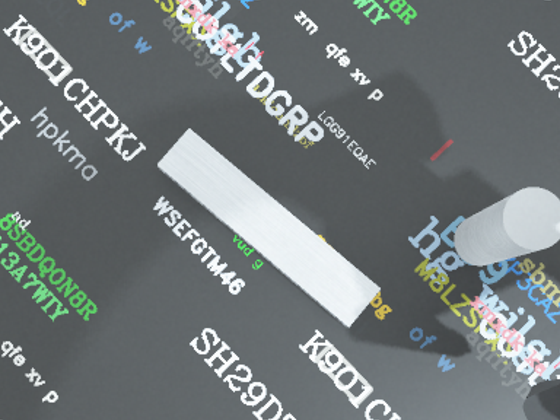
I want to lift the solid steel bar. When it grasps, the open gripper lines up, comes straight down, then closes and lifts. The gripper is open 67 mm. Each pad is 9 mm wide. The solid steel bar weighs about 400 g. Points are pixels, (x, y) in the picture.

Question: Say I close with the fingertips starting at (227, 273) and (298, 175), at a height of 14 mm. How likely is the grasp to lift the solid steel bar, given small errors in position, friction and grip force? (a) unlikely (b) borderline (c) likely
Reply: b
